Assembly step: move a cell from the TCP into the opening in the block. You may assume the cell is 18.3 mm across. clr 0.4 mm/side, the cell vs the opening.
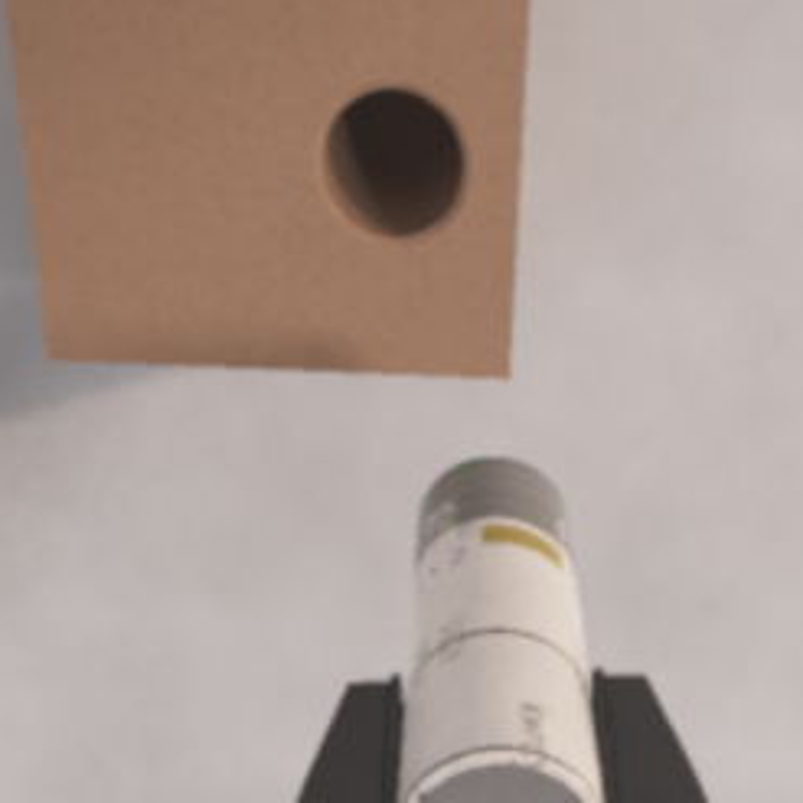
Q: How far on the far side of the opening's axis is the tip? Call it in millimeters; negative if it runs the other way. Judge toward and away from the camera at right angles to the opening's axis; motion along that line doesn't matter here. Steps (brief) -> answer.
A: Tip at (492, 526), opening at (392, 166)
Gap along the axis ≈ 48.2 mm
Pushed straight in, it lands at (488, 387)
Its miss has a component of 213.4 px further from the camera
Scale that way ≈ 7.21 px/mm
Offset = 213.4 / 7.21 = 29.6 mm
Answer: 29.6
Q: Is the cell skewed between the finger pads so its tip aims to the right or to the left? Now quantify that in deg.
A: 0 deg
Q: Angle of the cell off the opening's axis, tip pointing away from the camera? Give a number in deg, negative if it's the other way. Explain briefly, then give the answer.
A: Tip at (492, 526)
50 mm back along its center line: (498, 749)
If it were straight, that would be at (498, 749)
The difference has a component of 0.0 px nearer to the camera
At about 8.91 px/mm, that's 0.0 / 8.91 = 0.0 mm
Its tail end leans asin(0.0 / 50) = 0° that way
Answer: 0
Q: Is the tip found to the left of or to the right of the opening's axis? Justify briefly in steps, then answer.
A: Tip at (492, 526), opening at (392, 166)
Gap along the axis ≈ 48.2 mm
Pushed straight in, it lands at (488, 387)
Its miss has a component of 107.1 px to the right
Scale that way ≈ 7.12 px/mm
Offset = 107.1 / 7.12 = 15.0 mm
Answer: Right
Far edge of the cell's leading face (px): (487, 594)
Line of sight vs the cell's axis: 25 deg
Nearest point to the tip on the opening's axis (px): (374, 269)
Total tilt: 0 deg
